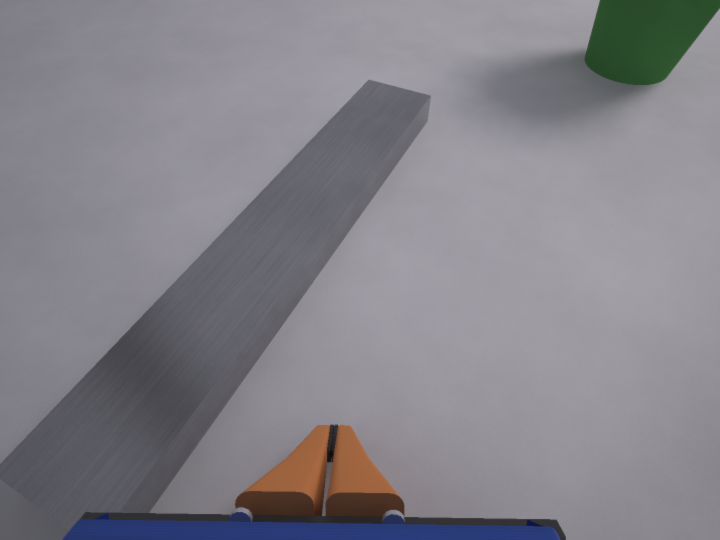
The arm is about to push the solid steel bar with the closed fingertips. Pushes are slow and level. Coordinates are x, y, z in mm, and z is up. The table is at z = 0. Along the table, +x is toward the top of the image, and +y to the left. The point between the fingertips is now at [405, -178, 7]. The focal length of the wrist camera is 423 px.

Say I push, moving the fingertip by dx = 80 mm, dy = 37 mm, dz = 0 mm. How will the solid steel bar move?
It slides, and turns clockwise by about 15° (seen from above).
